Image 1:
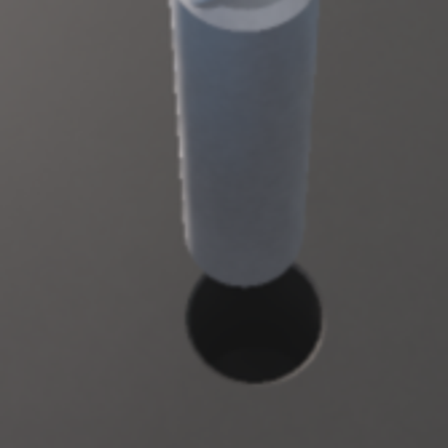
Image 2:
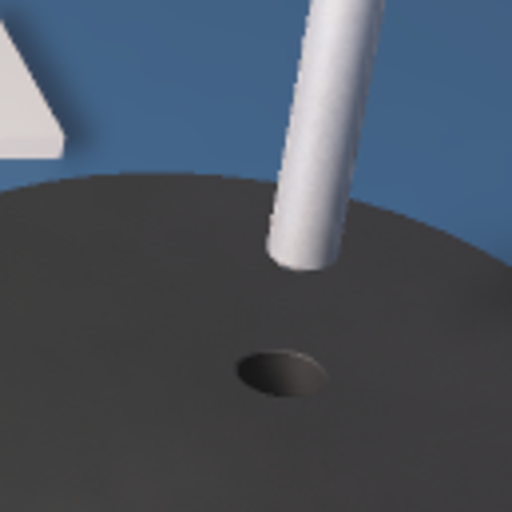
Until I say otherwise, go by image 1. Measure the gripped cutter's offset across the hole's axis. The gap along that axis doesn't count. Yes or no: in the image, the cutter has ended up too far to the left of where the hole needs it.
Yes
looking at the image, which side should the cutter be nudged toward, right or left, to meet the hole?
right
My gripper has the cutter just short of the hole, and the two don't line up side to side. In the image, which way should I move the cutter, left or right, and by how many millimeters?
Right, 1 mm
